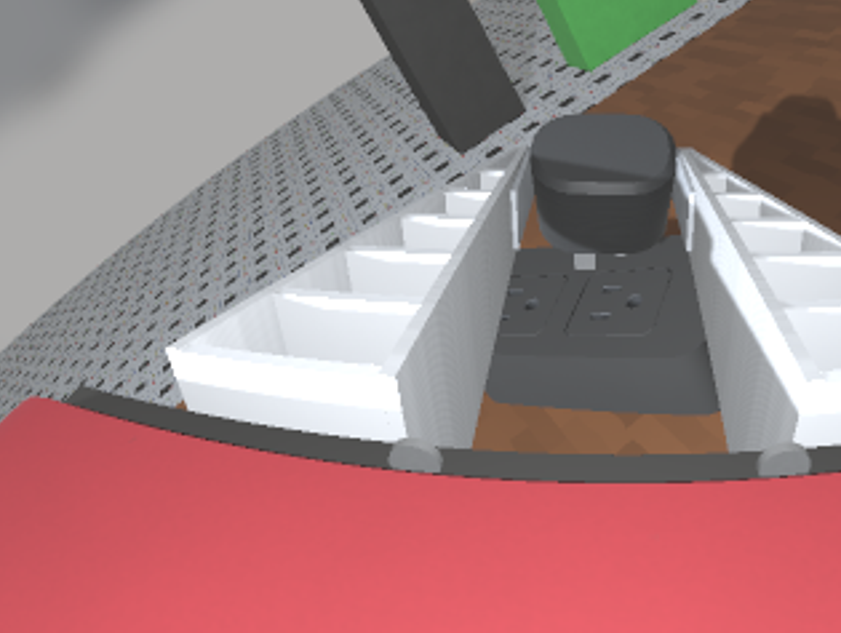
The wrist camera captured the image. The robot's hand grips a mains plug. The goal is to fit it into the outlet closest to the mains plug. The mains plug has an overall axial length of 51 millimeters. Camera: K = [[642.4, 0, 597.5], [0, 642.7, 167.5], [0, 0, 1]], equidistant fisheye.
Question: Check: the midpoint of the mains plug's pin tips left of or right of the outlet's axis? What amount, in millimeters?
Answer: right, 3 mm
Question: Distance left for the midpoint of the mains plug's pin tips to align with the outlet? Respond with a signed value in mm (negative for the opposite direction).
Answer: 3
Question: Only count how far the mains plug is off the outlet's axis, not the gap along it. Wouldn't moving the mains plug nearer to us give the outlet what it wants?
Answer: No
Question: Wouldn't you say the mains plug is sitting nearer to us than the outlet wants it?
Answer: Yes
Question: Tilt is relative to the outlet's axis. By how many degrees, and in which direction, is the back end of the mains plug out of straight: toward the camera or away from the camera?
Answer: 28.3°, toward the camera
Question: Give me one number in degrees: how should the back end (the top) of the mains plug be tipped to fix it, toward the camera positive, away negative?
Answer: -28.3°
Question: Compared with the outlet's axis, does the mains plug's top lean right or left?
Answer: right
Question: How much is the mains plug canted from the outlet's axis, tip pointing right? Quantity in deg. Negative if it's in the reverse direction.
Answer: -13.7
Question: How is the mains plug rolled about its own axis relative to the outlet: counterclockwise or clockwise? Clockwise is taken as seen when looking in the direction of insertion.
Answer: counterclockwise
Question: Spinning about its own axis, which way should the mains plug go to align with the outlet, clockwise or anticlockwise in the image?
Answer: It should go clockwise.
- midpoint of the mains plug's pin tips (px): (602, 250)
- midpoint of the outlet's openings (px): (618, 301)
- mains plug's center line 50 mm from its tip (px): (603, 148)
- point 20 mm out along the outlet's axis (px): (595, 259)
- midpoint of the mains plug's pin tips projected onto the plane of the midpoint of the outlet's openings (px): (631, 304)
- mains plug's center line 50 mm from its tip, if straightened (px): (531, 117)
